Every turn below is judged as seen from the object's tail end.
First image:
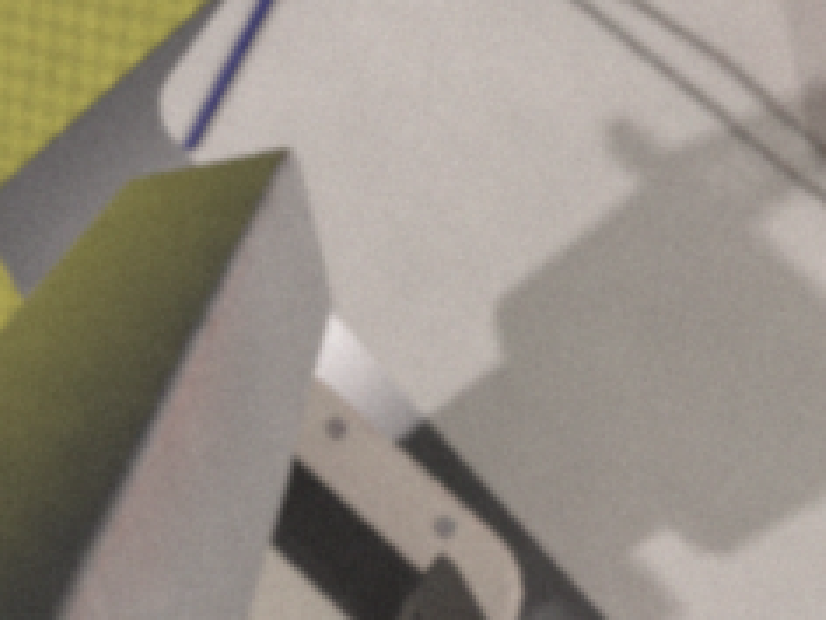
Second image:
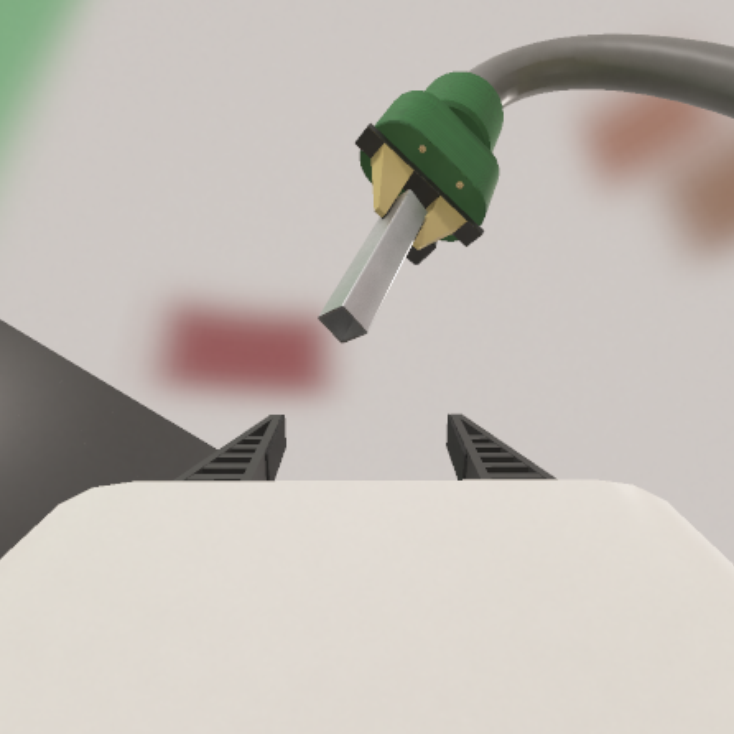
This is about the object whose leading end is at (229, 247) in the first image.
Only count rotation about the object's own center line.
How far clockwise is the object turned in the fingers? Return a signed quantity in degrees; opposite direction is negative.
-12

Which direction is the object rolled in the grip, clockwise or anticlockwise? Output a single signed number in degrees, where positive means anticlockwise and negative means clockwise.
12
